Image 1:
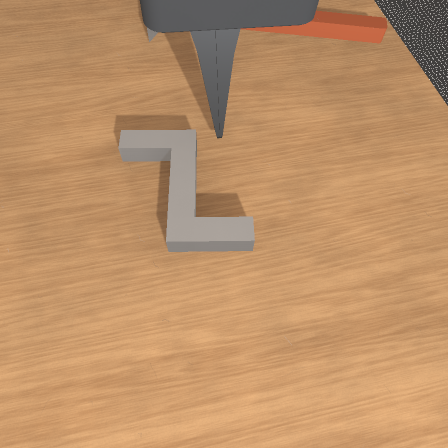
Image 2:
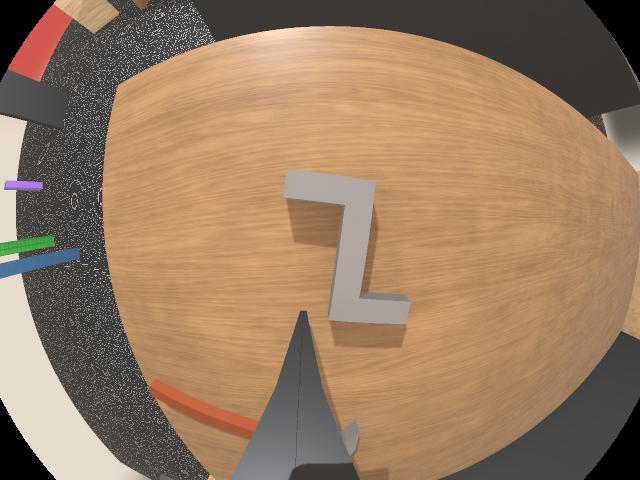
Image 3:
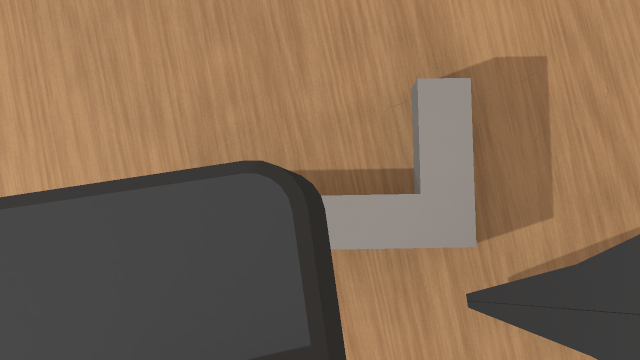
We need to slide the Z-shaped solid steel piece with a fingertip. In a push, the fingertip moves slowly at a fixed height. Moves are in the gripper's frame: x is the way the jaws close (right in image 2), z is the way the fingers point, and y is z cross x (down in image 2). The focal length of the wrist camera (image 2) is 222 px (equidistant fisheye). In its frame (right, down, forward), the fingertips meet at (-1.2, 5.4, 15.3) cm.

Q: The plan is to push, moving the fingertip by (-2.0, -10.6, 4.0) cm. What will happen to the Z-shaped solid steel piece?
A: It slides along with almost no turn.
